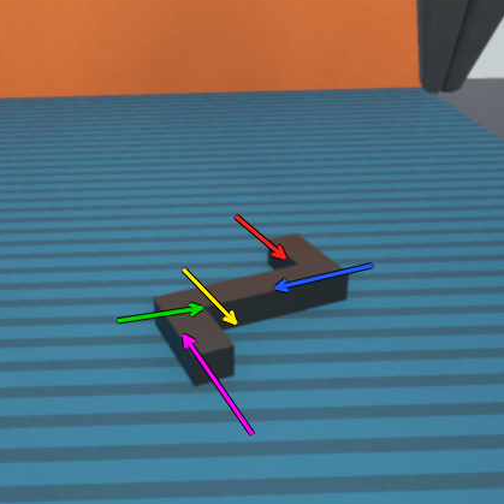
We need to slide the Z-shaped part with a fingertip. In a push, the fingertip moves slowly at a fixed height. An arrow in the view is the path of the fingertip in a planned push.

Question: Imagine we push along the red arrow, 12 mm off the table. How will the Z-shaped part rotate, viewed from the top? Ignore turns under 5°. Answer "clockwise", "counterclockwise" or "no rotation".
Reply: clockwise
